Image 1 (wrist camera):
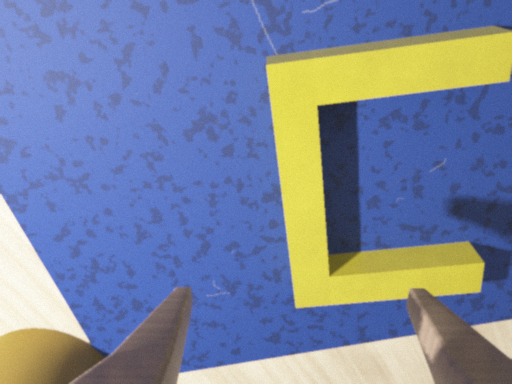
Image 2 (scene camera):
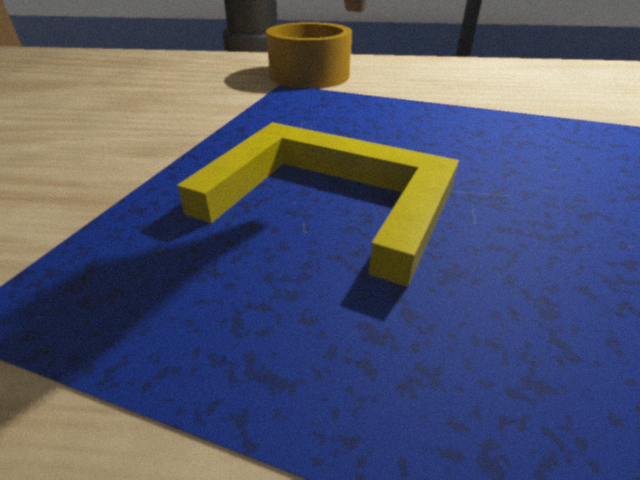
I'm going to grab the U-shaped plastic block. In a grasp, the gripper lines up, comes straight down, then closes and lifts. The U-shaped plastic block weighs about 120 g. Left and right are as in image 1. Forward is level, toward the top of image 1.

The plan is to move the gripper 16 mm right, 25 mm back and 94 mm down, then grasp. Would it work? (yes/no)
yes

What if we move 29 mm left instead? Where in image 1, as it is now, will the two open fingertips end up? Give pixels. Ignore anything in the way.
(103, 294) and (317, 295)

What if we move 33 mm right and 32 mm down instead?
(288, 241) and (468, 241)

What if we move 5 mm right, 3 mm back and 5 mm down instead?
(210, 292) and (418, 293)
